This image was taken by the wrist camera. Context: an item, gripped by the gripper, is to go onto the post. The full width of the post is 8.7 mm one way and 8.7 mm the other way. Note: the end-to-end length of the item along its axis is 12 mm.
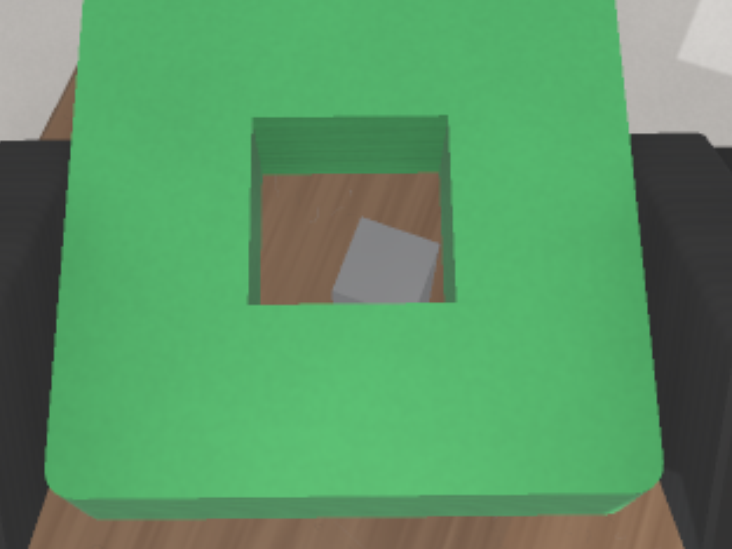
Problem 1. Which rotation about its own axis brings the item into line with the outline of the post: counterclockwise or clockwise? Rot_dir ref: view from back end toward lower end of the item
clockwise

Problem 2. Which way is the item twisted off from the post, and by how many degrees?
Counterclockwise, 20.9°

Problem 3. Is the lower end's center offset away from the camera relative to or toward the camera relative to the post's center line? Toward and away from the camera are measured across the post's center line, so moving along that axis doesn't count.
toward

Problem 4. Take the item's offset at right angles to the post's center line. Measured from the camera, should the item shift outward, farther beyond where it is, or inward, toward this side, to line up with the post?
Outward

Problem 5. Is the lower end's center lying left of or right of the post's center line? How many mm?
left, 3.4 mm

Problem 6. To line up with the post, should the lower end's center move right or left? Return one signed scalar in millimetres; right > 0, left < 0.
3.4

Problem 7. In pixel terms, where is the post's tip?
(386, 267)

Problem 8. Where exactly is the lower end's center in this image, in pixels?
(351, 256)

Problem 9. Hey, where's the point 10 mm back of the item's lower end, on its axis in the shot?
(351, 216)

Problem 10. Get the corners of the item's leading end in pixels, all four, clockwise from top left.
(111, 35), (587, 30), (632, 515), (76, 520)

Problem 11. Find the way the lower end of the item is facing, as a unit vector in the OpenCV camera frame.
[0.01, 0.36, 0.93]

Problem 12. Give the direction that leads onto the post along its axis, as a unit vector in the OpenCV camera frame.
[0.01, 0.36, 0.93]

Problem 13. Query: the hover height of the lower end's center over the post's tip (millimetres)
12.9 mm

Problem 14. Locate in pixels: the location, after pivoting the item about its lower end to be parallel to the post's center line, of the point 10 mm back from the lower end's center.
(351, 216)

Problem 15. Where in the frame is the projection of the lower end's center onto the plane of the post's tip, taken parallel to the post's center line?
(352, 300)

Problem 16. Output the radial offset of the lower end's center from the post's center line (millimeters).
5.0 mm
